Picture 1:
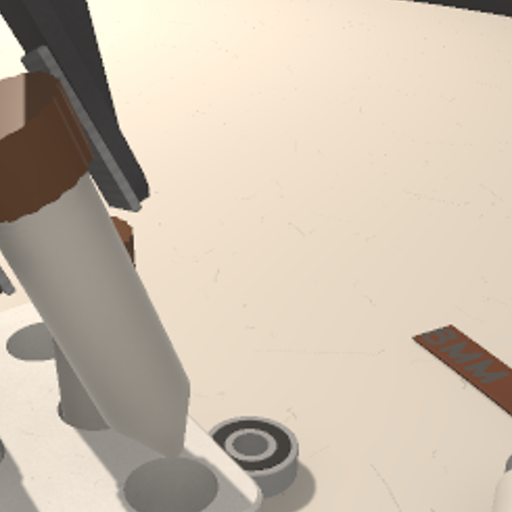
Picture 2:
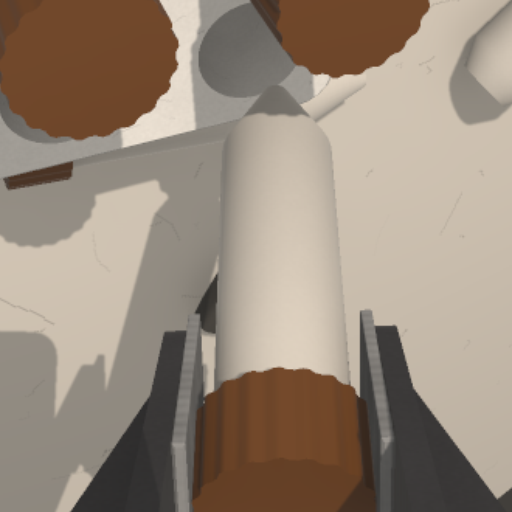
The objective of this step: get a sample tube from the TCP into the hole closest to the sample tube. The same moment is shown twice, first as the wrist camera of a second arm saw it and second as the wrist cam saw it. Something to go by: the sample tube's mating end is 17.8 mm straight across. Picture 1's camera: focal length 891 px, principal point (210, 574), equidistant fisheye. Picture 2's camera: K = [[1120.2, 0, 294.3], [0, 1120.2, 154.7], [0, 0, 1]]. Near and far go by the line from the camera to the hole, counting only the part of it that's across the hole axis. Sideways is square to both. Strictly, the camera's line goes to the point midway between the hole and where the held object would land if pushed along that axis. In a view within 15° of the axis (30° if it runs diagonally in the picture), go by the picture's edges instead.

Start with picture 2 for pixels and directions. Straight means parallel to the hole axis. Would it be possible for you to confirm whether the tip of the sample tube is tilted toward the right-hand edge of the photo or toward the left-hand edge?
It is tilted toward the right-hand edge.

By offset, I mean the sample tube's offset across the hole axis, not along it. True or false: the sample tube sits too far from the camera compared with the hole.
True
